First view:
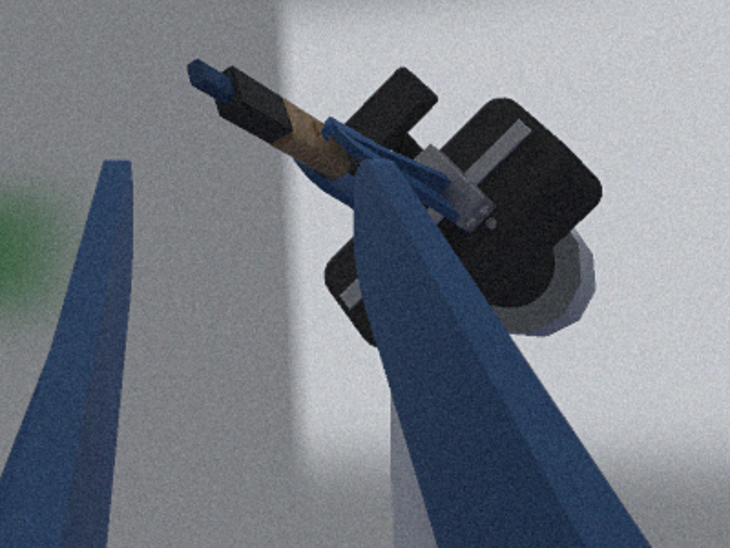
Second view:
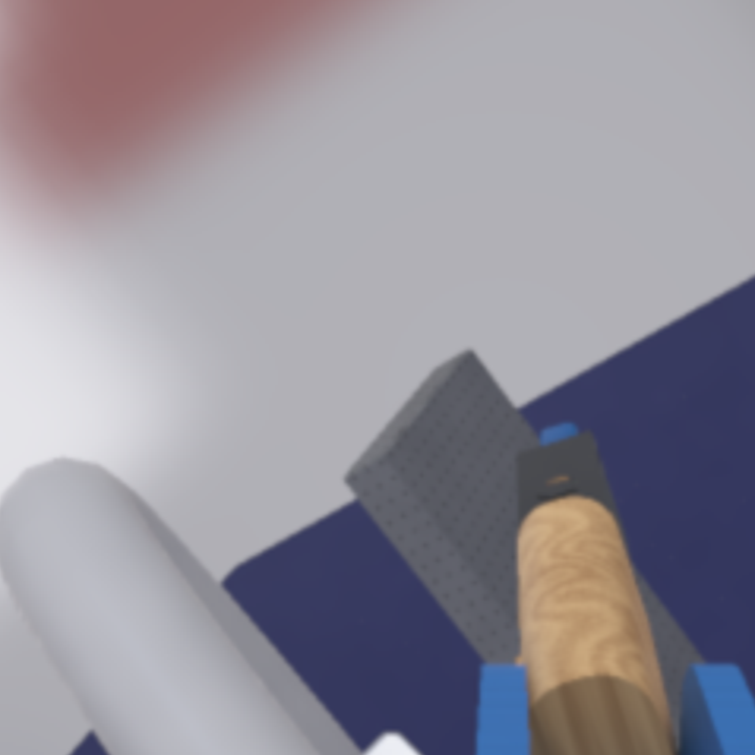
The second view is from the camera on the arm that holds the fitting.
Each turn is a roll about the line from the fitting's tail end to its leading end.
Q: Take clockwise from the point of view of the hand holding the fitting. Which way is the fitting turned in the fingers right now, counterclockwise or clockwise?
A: counterclockwise
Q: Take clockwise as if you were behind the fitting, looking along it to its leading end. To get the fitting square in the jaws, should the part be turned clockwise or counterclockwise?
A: clockwise
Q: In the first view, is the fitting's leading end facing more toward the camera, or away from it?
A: toward
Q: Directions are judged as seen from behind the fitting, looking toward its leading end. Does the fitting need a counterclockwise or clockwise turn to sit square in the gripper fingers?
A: clockwise
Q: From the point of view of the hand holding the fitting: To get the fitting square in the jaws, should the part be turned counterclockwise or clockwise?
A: clockwise
